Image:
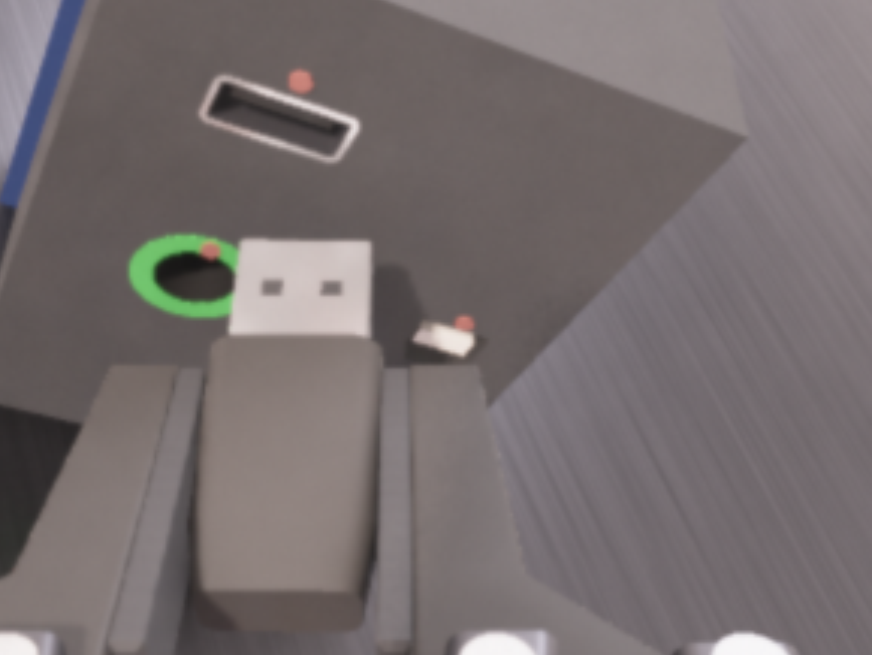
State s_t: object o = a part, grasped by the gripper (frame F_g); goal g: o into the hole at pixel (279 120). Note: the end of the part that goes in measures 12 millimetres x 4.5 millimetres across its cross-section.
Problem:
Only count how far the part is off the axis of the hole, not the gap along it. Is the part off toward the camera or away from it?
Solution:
away

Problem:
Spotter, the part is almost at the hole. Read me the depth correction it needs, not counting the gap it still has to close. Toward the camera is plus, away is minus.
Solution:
+11 mm

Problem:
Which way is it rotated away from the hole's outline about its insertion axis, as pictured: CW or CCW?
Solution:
CCW

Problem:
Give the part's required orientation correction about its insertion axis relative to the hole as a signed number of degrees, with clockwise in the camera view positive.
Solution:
25°

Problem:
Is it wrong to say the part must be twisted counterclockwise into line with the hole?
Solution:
Yes

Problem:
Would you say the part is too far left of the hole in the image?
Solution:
No

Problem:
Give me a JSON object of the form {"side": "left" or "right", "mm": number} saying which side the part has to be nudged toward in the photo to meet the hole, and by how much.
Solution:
{"side": "left", "mm": 4}

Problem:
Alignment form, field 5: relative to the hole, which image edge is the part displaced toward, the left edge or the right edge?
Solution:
Right edge
